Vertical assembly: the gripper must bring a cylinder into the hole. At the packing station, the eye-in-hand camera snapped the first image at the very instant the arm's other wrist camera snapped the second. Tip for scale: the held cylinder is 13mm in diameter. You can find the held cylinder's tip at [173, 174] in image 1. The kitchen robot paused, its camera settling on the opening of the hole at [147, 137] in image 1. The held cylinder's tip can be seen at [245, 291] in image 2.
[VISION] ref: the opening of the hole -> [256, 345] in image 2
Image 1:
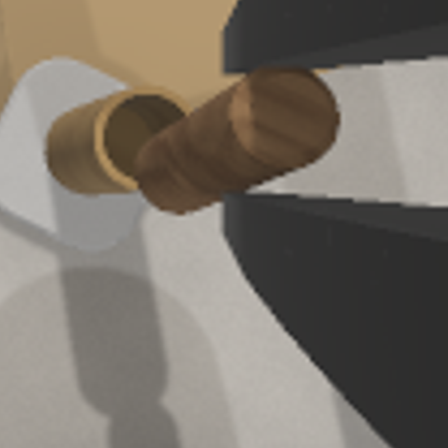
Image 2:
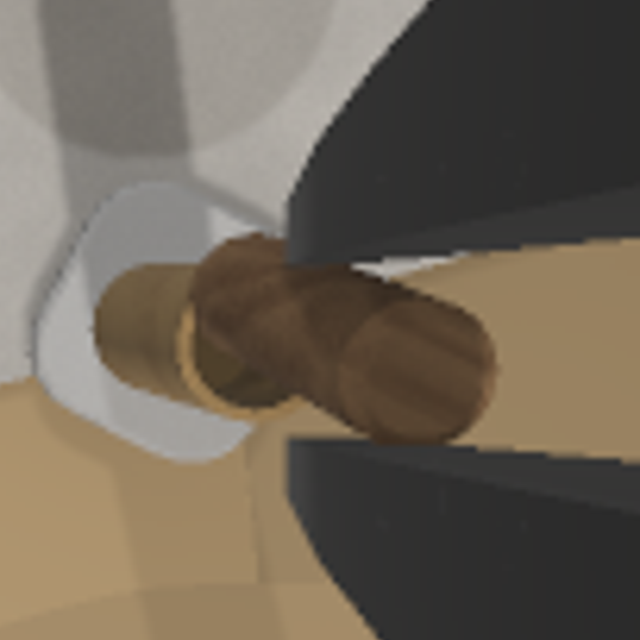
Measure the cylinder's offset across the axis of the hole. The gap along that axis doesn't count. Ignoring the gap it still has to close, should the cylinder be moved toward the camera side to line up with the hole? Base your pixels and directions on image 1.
Yes
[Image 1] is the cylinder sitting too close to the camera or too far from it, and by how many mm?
too far from the camera, 2 mm
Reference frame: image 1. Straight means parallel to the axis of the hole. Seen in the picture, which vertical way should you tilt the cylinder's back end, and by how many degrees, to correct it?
Down, 7°
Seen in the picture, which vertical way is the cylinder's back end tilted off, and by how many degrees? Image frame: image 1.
Up, 7°
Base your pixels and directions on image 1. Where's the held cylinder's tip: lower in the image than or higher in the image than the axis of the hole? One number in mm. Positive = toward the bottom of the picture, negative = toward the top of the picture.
6
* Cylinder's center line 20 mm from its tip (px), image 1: [217, 151]
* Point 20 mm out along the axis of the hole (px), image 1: [188, 129]
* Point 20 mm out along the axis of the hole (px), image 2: [324, 357]
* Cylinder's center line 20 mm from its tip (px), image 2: [313, 324]
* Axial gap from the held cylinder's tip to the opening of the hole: 4 mm
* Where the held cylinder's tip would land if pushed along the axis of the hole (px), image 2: [233, 290]
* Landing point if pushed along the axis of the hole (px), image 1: [165, 175]
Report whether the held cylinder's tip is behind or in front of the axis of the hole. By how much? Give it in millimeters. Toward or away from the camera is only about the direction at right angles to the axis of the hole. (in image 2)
3 mm in front
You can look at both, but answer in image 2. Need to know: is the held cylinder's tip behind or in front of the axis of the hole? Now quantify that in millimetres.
3 mm in front
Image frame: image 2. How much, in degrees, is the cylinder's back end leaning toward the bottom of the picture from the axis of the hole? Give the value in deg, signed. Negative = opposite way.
7
